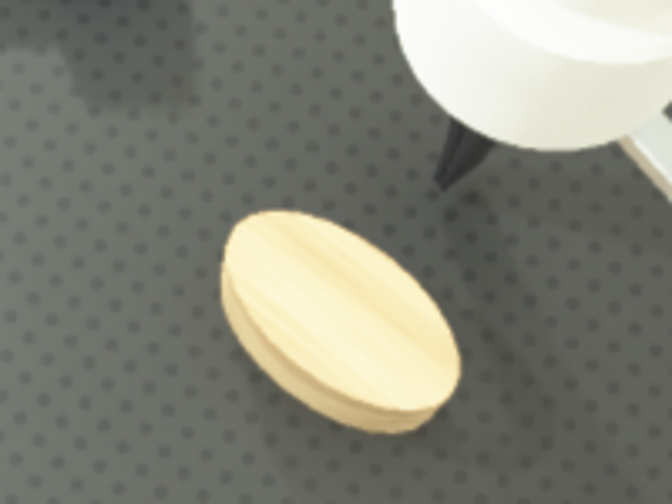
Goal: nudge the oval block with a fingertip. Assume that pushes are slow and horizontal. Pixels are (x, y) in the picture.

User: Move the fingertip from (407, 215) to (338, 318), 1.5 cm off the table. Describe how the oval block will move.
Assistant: It slides along with almost no turn.
